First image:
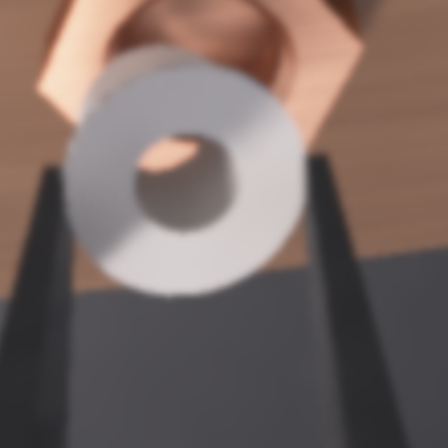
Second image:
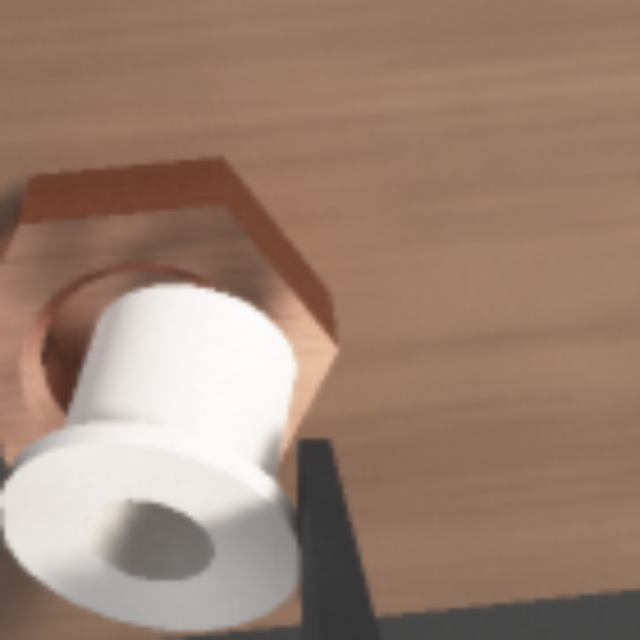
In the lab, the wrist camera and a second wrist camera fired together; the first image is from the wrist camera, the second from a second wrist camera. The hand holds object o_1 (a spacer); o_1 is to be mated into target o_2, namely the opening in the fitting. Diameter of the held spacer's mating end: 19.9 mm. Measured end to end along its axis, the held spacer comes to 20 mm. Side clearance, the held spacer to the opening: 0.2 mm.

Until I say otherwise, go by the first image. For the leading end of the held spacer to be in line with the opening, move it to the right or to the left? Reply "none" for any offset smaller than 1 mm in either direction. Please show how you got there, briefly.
Leading end at (157, 123), opening at (200, 68)
Gap along the axis ≈ 4.7 mm
Pushed straight in, it lands at (157, 100)
Its miss has a component of 42.5 px to the left
Scale that way ≈ 8.12 px/mm
Offset = 42.5 / 8.12 = 5.2 mm
So: right
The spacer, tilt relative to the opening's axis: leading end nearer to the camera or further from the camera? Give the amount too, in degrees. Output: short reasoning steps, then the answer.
Leading end at (157, 123)
10 mm back along its center line: (171, 152)
If it were straight, that would be at (157, 177)
The difference has a component of 20.9 px nearer to the camera
At about 6.56 px/mm, that's 20.9 / 6.56 = 3.2 mm
Its back end leans asin(3.2 / 10) = 19° that way, so its leading end points further from the camera
So: 19° further
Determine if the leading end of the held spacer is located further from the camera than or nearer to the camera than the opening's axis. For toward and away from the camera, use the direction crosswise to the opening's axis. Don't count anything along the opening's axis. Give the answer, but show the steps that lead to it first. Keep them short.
The first image: leading end at (157, 123), opening at (200, 68)
The second image: leading end at (193, 356), opening at (140, 369)
Let g be the gap along the axis, d the offset away from the first image's camera, and s the offset to the right in the first image
s ≈ -5.2 mm
In the first image it looks 6.5 mm out along the axis: 0.6 g + 0.8 d + 0.02 s = 6.5
In the second image it looks -1.6 mm out along the axis: 0.55 g - 0.83 d + 0.04 s = -1.6
Solving: g = 4.7 mm, d = 4.8 mm
So: further
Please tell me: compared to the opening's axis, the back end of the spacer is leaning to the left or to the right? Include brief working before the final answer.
Leading end at (157, 123)
10 mm back along its center line: (171, 152)
If it were straight, that would be at (157, 177)
The difference has a component of 14.9 px to the right
At about 8.66 px/mm, that's 14.9 / 8.66 = 1.7 mm
Its back end leans asin(1.7 / 10) = 10° that way, so its leading end points to the left
So: right
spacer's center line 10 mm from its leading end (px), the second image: (172, 443)
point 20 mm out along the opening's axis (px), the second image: (129, 500)
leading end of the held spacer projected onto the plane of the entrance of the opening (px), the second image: (194, 329)
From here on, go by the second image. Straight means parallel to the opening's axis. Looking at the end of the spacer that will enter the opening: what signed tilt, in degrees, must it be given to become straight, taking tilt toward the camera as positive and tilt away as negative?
-19°
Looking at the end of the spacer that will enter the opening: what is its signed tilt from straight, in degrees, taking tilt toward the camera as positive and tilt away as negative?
19°
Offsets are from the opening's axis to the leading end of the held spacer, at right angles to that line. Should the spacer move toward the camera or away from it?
away
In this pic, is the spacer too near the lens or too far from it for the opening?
Too near
